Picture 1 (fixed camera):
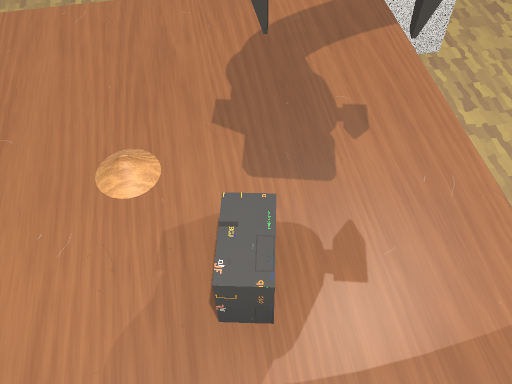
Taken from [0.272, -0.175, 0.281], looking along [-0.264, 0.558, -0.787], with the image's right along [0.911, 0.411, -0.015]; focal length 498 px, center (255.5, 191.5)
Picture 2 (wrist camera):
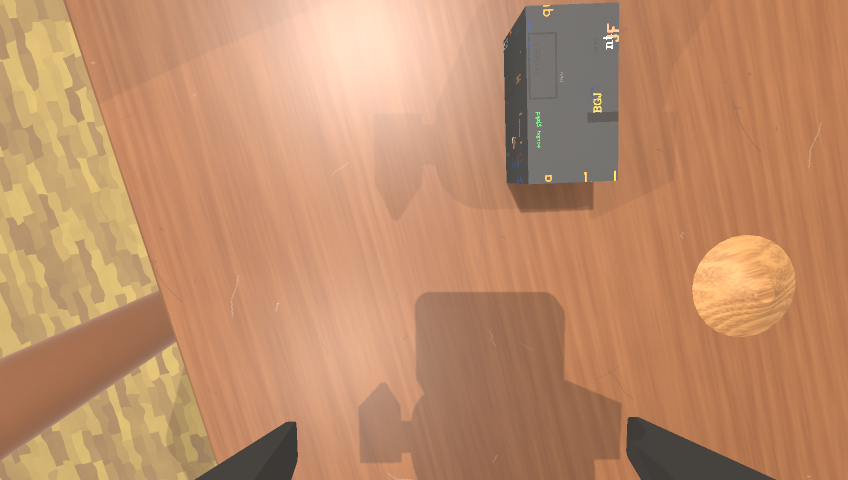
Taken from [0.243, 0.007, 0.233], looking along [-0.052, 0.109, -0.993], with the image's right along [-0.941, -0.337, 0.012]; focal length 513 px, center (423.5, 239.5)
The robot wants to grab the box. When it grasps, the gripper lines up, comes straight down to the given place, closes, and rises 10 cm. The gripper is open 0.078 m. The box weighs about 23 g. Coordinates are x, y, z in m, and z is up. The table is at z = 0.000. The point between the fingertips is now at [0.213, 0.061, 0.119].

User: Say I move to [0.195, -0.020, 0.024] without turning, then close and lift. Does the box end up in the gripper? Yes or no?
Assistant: Yes
